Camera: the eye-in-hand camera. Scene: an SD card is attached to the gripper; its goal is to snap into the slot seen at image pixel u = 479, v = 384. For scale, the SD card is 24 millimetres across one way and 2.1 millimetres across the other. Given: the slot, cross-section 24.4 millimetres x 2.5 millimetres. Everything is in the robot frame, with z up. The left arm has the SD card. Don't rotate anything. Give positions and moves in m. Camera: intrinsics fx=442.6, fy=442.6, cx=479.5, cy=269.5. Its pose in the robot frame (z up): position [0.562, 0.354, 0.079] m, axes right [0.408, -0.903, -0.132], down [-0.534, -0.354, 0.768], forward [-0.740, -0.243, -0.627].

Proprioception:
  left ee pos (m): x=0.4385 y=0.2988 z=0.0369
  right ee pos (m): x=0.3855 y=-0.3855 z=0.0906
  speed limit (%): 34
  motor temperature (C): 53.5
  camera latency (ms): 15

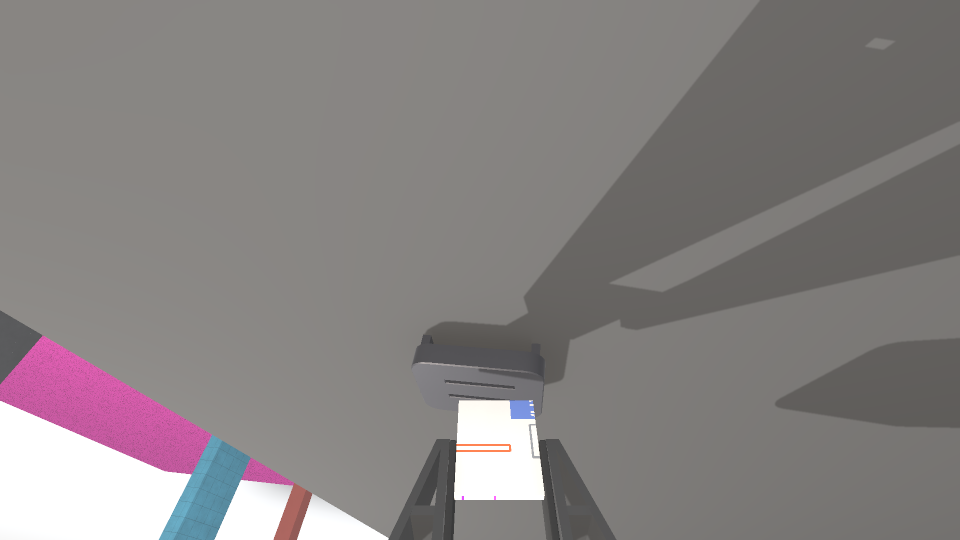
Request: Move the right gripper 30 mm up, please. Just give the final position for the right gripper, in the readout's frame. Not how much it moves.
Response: x=0.3855 y=-0.3855 z=0.1206

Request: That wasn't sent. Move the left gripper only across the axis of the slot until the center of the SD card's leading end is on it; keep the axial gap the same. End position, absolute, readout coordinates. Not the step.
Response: x=0.4309 y=0.3023 z=0.0369
